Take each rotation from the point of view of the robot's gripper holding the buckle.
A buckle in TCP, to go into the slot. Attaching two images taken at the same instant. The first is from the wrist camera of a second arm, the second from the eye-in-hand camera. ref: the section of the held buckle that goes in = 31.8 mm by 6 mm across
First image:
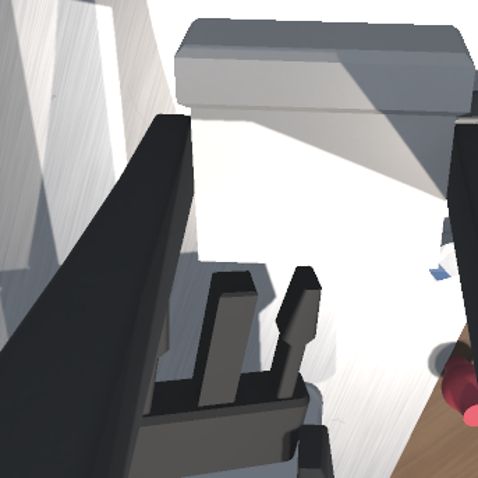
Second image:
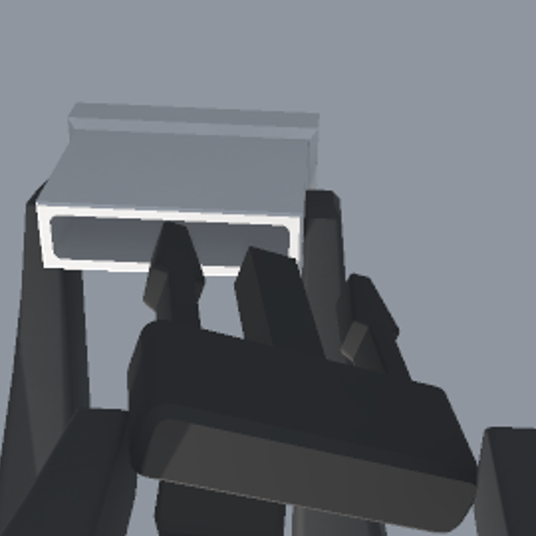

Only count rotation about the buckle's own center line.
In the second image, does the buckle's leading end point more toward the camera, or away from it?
Away
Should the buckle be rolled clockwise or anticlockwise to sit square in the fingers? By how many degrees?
20 degrees anticlockwise
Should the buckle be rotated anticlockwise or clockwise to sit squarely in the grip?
Anticlockwise
